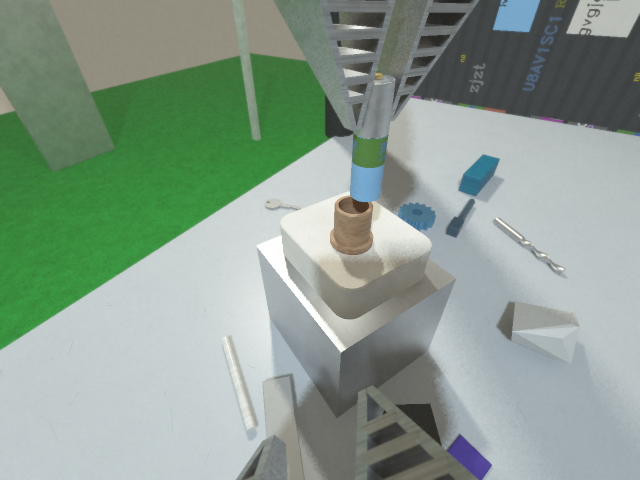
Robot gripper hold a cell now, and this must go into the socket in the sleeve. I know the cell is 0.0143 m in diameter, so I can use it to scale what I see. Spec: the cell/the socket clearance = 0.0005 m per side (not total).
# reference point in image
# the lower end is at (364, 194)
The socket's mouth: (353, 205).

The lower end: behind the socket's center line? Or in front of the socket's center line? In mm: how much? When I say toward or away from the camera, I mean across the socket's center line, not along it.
In front, 4 mm
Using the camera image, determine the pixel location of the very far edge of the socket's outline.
(354, 196)
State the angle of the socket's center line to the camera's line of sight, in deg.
56°
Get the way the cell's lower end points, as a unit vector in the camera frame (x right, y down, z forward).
[0.01, 0.76, 0.65]
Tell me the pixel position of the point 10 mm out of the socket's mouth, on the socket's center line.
(355, 187)
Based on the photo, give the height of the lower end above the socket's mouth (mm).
9 mm
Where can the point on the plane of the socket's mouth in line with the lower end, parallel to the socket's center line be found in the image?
(363, 210)
